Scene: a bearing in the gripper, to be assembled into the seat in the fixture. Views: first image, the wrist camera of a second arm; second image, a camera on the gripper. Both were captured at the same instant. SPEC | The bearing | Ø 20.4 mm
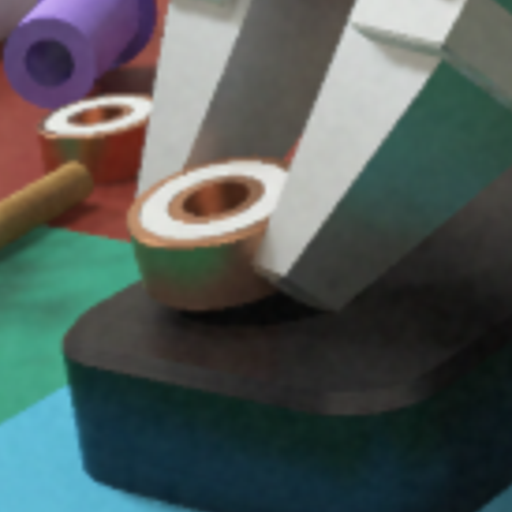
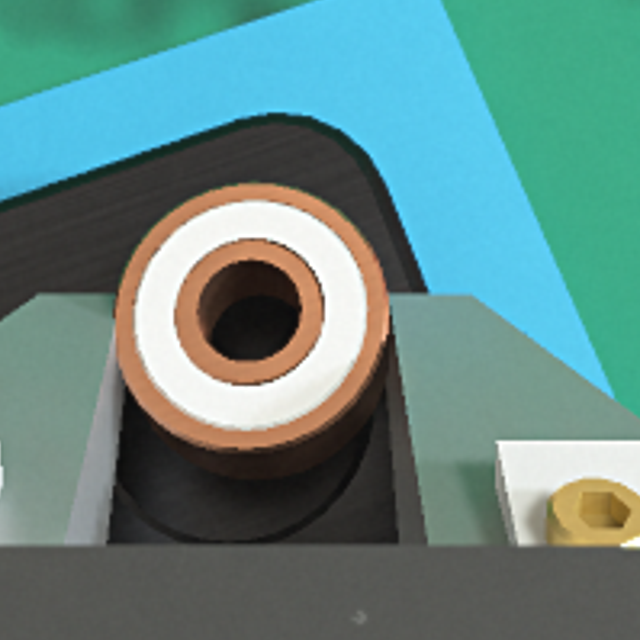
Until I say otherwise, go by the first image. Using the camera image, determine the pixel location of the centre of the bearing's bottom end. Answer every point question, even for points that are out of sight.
(231, 260)
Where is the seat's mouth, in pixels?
(272, 284)
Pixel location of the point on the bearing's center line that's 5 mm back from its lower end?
(221, 220)
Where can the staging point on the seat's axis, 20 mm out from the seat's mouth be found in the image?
(243, 110)
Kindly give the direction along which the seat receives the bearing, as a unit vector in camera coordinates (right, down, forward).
[0.16, 0.98, 0.13]
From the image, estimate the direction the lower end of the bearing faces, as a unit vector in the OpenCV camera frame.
[0.24, 0.94, 0.24]
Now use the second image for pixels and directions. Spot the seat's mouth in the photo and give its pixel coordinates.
(230, 393)
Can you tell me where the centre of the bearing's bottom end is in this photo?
(259, 343)
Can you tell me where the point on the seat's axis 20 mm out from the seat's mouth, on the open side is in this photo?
(214, 342)
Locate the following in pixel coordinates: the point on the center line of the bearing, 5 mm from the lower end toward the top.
(252, 321)
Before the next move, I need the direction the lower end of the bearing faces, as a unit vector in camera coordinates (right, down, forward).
[0.09, 0.55, 0.83]
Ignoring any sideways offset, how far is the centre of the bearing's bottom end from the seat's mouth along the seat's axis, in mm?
3.2 mm
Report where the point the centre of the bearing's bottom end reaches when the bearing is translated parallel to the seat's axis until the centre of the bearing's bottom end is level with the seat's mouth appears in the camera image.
(260, 351)
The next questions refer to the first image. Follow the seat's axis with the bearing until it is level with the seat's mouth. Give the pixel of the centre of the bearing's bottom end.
(236, 288)
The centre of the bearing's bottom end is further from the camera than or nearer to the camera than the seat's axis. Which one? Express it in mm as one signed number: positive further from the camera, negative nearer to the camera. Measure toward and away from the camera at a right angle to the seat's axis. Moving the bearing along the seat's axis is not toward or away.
0.6
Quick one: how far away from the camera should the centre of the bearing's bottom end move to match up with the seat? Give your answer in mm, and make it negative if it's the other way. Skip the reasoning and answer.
-0.6
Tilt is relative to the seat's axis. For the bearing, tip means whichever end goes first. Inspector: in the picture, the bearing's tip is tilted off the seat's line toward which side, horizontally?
Right
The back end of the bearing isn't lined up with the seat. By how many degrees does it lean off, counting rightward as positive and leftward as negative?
-4°
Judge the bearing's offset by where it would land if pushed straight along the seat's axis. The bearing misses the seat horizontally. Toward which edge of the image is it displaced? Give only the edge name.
left
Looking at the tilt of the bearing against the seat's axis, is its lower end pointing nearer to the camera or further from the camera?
Further
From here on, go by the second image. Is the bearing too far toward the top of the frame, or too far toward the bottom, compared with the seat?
Too far toward the top
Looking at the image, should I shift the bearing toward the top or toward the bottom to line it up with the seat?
Shift it toward the bottom of the image.
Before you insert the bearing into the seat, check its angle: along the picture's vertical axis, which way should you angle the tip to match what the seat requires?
Up
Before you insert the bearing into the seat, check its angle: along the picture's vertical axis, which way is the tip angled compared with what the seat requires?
Down
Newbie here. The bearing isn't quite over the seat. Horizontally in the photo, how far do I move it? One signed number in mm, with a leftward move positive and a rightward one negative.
+2.4 mm
